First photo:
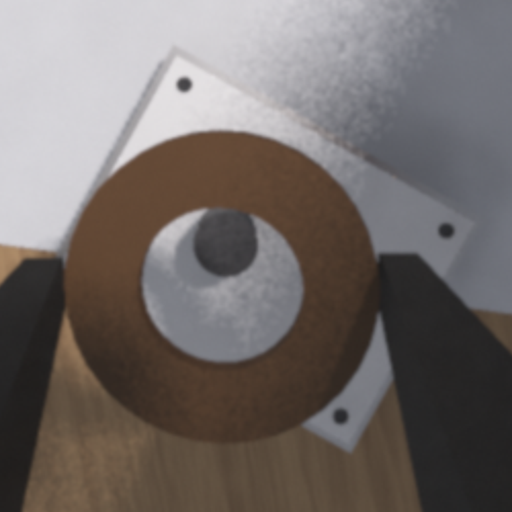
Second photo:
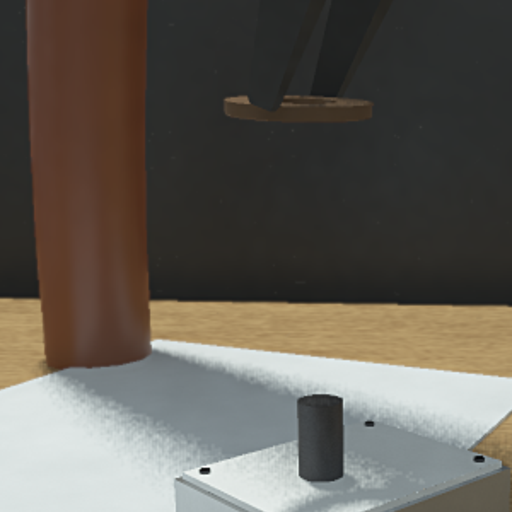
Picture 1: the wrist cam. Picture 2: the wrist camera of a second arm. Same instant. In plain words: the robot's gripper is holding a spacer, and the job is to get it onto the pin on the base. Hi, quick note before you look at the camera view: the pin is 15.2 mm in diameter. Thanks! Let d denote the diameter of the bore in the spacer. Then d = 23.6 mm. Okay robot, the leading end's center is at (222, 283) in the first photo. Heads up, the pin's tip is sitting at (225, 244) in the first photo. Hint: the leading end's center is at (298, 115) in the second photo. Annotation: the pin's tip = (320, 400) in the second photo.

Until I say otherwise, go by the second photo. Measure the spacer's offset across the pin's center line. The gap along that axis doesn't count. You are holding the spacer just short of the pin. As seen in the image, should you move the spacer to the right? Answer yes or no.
Yes

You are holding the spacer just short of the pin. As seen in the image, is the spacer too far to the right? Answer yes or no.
No

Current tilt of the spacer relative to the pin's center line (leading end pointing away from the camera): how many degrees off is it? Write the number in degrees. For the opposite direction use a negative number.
5.7

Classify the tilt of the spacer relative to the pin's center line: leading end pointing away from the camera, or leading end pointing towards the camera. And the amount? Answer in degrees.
away, 5.7 degrees

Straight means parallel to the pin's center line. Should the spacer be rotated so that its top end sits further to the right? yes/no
no

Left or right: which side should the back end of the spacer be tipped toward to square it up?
Left

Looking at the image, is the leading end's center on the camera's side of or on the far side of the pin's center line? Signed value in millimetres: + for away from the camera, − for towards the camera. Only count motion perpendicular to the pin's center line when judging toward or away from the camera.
2.1

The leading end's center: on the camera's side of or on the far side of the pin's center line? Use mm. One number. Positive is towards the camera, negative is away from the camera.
-2.1
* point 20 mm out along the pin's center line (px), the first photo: (225, 256)
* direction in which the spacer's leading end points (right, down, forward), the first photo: [0.10, -0.10, 0.99]
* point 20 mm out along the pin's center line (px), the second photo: (319, 341)
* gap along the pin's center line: 90.6 mm
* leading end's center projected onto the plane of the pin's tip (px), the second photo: (304, 399)
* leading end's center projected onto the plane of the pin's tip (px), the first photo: (225, 220)
